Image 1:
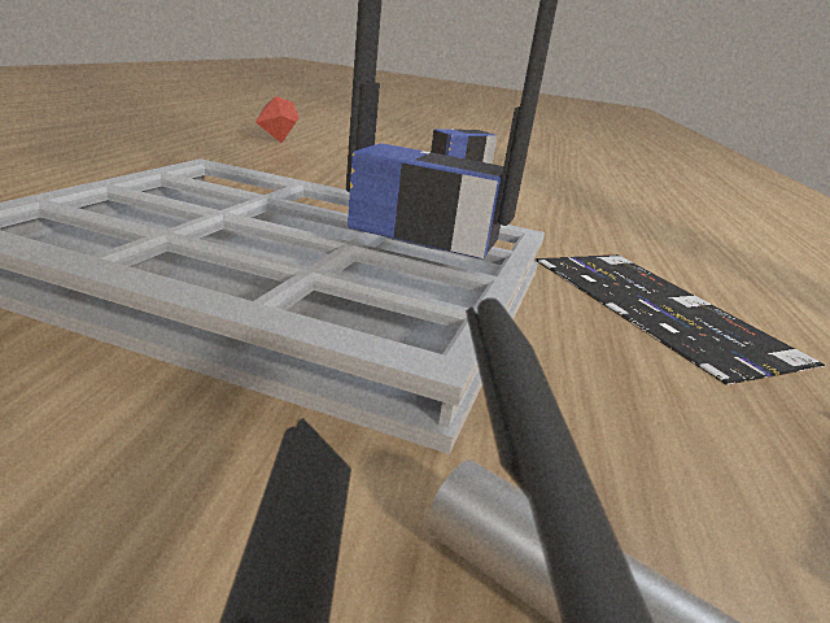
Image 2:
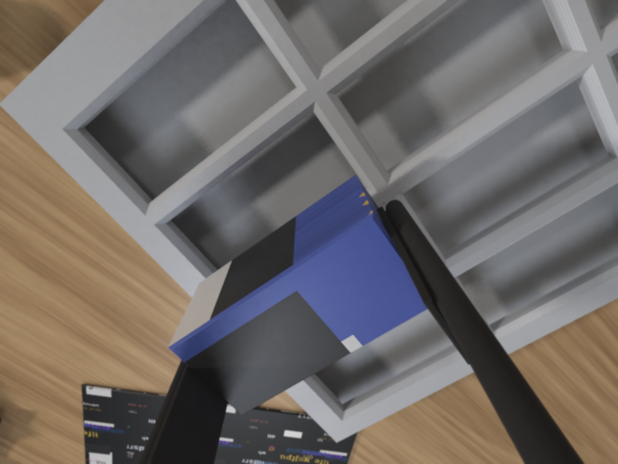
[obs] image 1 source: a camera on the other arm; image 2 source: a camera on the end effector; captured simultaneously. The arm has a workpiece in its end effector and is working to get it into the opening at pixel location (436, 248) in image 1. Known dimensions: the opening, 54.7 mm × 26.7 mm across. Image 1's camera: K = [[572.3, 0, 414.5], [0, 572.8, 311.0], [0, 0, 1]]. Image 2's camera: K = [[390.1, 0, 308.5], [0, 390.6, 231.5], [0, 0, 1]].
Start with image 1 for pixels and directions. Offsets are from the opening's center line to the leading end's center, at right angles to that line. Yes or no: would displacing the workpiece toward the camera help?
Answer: No

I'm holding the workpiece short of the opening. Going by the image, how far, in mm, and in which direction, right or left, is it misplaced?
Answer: 6 mm, left

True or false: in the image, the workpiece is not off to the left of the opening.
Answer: False

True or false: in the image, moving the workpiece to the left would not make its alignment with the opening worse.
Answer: False
